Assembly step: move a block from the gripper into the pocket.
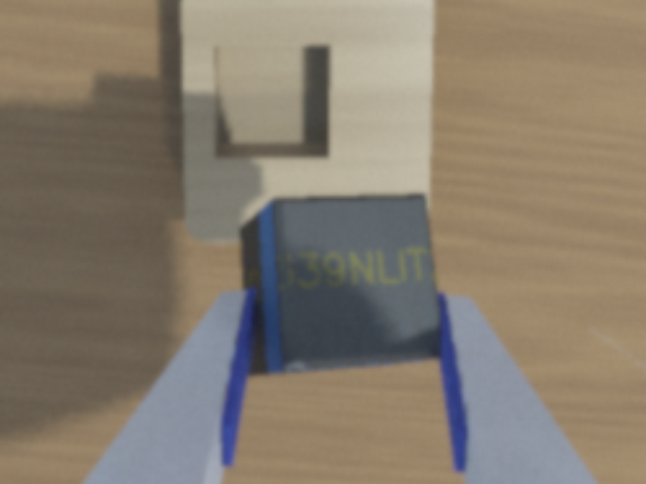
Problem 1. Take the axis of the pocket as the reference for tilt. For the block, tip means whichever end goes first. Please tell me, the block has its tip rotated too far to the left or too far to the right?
Too far to the left.

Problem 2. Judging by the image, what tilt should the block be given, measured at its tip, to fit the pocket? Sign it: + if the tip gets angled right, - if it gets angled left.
14°

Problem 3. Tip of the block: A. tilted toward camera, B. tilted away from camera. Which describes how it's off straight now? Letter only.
B

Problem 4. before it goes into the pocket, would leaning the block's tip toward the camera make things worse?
no

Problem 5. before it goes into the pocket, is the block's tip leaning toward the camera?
no

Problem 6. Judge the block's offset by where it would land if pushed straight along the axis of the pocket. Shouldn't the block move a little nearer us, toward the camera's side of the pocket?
Yes

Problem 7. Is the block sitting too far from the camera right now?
Yes

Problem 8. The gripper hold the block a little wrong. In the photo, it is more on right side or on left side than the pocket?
Right side
